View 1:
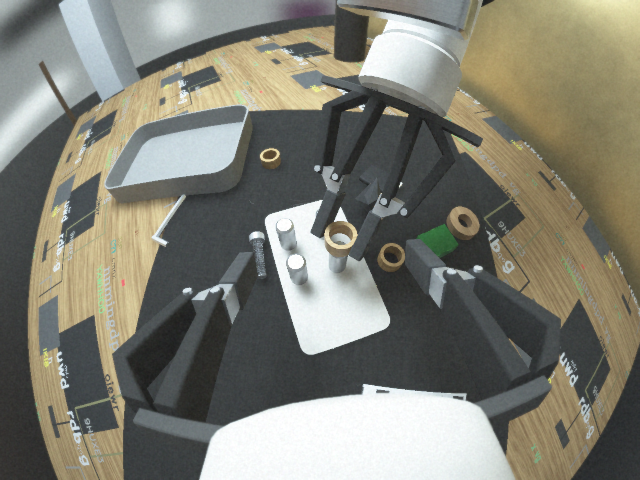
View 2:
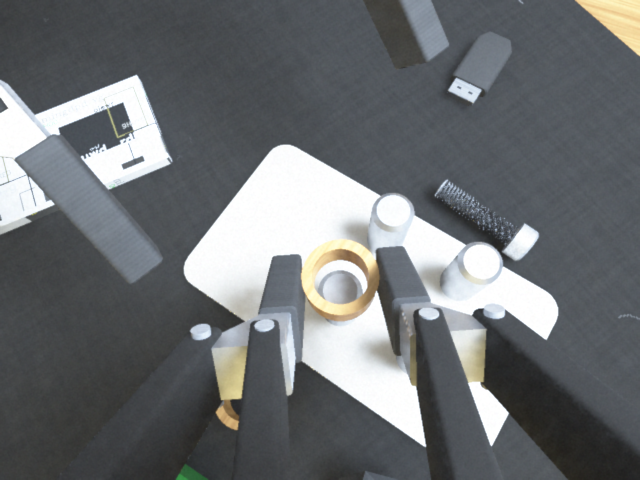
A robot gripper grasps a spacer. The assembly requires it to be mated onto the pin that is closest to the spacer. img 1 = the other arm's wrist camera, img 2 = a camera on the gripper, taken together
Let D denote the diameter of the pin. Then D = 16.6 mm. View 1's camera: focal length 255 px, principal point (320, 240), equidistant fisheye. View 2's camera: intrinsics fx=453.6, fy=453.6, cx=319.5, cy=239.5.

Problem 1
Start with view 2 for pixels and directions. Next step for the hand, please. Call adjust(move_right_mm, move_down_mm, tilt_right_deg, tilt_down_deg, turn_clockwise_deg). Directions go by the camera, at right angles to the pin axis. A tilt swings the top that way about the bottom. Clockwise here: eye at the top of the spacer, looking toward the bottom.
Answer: adjust(-0.1, -0.2, 0, 0, 0)
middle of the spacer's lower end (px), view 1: (339, 243)
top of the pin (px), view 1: (339, 248)
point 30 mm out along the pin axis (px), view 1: (341, 229)
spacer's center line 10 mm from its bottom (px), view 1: (340, 237)
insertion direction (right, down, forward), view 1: [0.01, 0.49, 0.87]
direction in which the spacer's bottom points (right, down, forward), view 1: [0.01, 0.49, 0.87]
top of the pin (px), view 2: (340, 290)
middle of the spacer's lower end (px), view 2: (340, 285)
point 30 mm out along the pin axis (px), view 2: (340, 269)
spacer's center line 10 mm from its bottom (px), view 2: (340, 278)
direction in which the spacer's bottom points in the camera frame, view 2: [0.05, 0.32, 0.95]
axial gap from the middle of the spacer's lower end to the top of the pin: 9 mm
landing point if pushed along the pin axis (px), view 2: (340, 291)
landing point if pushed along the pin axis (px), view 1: (339, 248)
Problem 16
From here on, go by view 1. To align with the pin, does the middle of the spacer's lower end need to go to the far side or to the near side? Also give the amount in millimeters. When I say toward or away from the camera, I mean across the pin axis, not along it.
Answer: 0 mm
